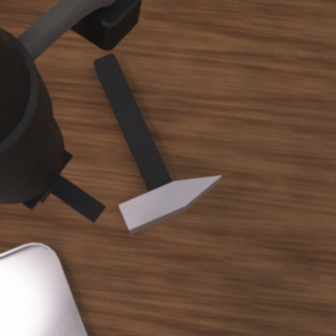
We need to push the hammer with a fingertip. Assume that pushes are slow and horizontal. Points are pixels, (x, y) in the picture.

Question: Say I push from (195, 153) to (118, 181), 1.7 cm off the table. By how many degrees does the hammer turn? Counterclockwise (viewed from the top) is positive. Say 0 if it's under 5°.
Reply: 57
